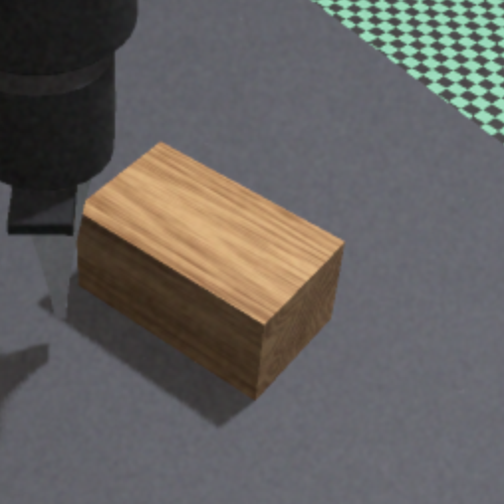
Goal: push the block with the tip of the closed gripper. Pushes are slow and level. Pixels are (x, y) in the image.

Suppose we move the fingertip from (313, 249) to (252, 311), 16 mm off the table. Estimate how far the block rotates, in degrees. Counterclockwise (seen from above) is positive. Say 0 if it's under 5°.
-31
